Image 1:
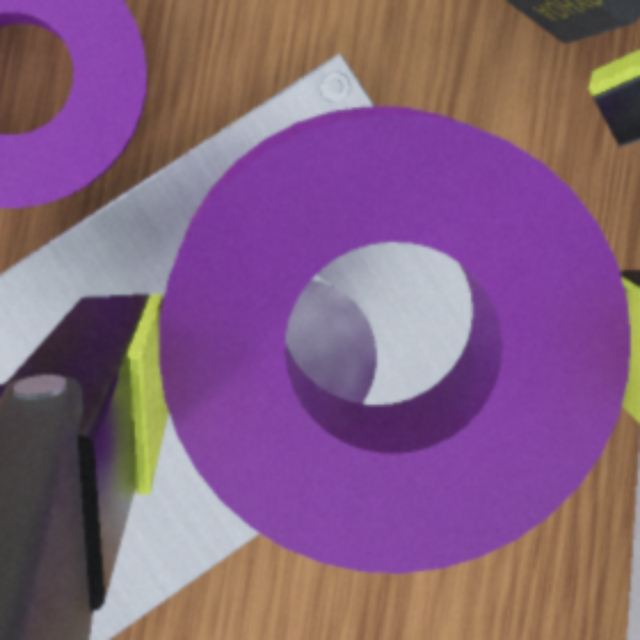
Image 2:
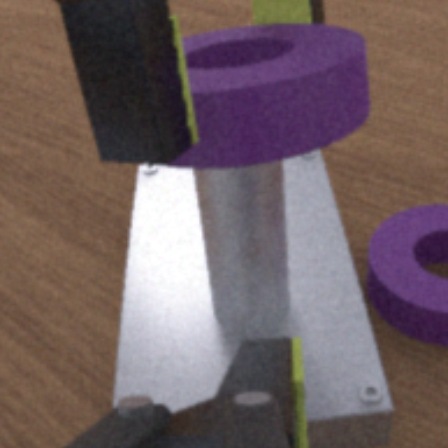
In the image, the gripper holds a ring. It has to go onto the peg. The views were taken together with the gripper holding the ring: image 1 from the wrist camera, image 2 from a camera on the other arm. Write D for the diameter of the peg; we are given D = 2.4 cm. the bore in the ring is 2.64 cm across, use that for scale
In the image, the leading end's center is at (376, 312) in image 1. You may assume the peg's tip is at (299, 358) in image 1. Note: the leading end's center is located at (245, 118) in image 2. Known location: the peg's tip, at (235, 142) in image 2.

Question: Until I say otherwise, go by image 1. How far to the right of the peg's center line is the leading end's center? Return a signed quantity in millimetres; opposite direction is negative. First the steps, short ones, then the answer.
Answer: Leading end at (376, 312), peg at (299, 358)
Gap along the axis ≈ 13.3 mm
Pushed straight on, it lands at (355, 298)
Its miss has a component of 55.6 px right
Scale that way ≈ 6.49 px/mm
Offset = 55.6 / 6.49 = 8.6 mm
So: 8.6
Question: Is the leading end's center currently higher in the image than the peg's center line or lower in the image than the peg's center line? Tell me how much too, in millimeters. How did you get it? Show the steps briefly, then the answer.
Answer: Leading end at (376, 312), peg at (299, 358)
Gap along the axis ≈ 13.3 mm
Pushed straight on, it lands at (355, 298)
Its miss has a component of 58.7 px toward the top of the picture
Scale that way ≈ 6.62 px/mm
Offset = 58.7 / 6.62 = 8.9 mm
So: higher, 8.9 mm
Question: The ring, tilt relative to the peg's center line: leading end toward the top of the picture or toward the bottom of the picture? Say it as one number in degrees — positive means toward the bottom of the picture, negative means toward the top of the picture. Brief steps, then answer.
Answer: Leading end at (376, 312)
10 mm back along its center line: (386, 334)
If it were straight, that would be at (395, 324)
The difference has a component of 10.5 px toward the bottom of the picture
At about 7.89 px/mm, that's 10.5 / 7.89 = 1.3 mm
Its rear end leans asin(1.3 / 10) = 7° that way, so its leading end points toward the top of the picture
So: -7
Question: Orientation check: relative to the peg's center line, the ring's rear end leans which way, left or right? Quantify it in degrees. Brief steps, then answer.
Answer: Leading end at (376, 312)
10 mm back along its center line: (386, 334)
If it were straight, that would be at (395, 324)
The difference has a component of 8.3 px left
At about 7.68 px/mm, that's 8.3 / 7.68 = 1.1 mm
Its rear end leans asin(1.1 / 10) = 6° that way, so its leading end points right
So: left, 6 degrees
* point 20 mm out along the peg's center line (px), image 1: (324, 389)
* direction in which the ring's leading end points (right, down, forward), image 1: [0.02, -0.09, 1.00]
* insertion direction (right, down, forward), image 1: [-0.09, 0.04, 1.00]
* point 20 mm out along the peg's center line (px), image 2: (229, 71)
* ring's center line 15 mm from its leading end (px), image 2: (236, 55)
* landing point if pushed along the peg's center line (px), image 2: (249, 166)
